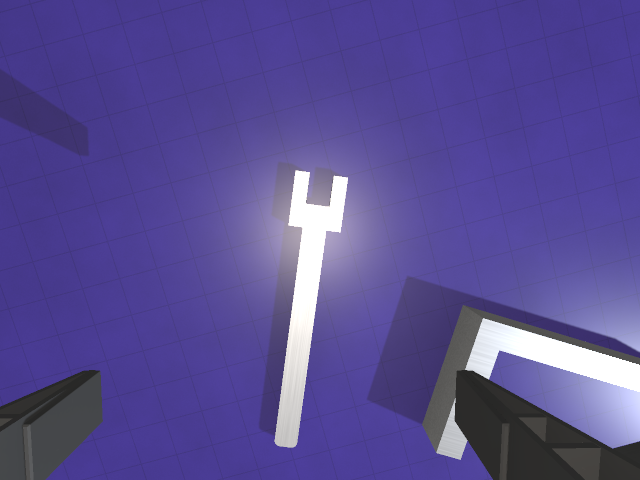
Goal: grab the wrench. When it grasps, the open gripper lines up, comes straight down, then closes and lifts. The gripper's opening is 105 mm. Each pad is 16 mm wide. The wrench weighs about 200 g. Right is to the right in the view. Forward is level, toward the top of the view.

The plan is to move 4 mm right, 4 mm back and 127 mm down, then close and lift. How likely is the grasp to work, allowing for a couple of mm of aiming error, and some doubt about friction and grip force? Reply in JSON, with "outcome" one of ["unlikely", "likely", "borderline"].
{"outcome": "borderline"}
